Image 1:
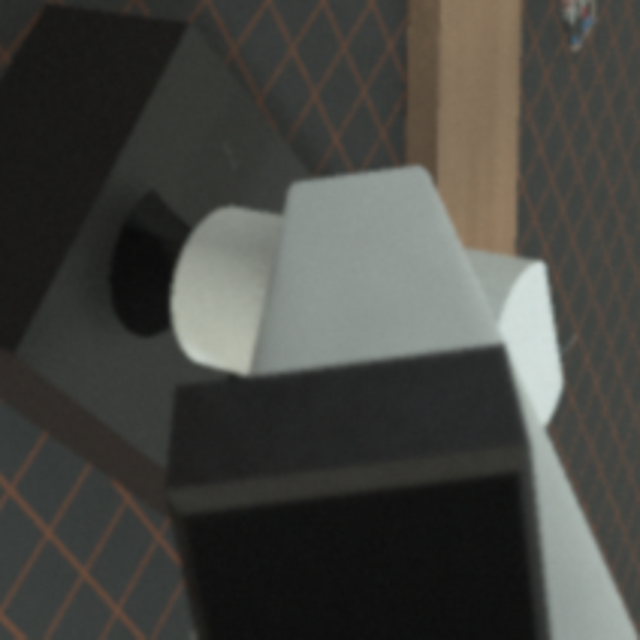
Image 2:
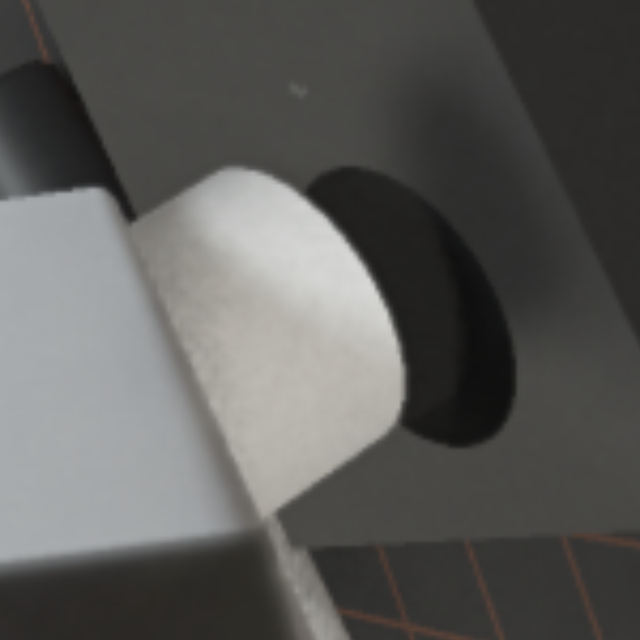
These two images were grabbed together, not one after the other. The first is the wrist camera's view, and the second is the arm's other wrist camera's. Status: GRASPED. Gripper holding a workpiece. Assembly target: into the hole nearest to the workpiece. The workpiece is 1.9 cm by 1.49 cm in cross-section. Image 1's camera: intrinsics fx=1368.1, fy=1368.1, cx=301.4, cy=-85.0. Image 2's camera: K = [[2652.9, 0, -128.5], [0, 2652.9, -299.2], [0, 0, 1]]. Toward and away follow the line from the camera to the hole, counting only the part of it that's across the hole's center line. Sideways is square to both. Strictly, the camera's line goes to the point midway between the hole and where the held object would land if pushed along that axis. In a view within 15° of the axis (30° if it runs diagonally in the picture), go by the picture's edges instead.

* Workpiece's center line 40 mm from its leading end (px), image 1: (516, 349)
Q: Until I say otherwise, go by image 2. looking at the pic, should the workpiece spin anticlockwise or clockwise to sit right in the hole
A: anticlockwise
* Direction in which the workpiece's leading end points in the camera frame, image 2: [0.80, -0.35, 0.49]
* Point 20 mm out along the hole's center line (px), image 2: (168, 447)
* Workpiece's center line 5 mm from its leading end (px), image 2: (234, 343)
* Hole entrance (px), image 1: (161, 258)
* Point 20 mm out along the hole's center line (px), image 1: (293, 293)
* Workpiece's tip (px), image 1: (222, 284)
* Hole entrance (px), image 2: (400, 307)
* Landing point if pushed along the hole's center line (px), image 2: (377, 255)
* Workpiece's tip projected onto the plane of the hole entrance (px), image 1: (174, 272)
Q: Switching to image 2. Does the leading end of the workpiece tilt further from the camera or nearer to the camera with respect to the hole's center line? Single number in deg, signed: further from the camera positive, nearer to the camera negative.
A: -2
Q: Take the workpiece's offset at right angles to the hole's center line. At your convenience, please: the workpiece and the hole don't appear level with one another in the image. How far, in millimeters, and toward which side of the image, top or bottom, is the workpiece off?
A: Toward the top, 3 mm
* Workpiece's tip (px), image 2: (292, 305)
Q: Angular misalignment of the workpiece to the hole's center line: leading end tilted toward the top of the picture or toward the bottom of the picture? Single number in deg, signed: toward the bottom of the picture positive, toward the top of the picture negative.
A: -2
